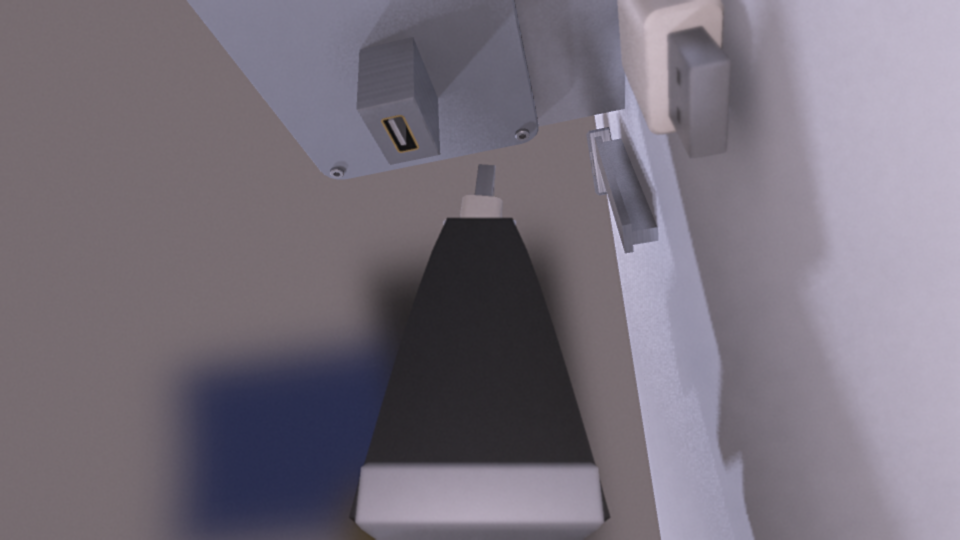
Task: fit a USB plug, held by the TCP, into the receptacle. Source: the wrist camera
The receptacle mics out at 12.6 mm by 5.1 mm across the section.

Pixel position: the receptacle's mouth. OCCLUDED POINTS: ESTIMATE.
(400, 134)

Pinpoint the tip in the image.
(486, 178)

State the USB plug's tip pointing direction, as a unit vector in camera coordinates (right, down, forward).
[0.10, -0.86, 0.50]

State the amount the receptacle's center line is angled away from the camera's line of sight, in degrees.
48.3

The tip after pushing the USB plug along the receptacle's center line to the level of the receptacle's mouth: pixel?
(484, 153)

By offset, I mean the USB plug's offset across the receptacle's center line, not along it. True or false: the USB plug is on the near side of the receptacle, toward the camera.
False

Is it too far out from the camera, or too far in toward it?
Too far out from the camera, 8.8 mm.

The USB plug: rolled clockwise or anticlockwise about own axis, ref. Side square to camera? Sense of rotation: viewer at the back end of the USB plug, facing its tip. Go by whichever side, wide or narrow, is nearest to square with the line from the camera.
anticlockwise

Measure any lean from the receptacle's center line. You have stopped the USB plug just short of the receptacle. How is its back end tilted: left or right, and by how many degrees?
Left, 9.4°

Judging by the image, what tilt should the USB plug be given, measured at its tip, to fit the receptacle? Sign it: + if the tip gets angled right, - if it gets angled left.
-9.4°

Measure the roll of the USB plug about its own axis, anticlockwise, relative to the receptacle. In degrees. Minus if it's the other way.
-12.8

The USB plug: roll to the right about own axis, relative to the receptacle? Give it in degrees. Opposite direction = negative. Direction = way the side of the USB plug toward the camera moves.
12.8
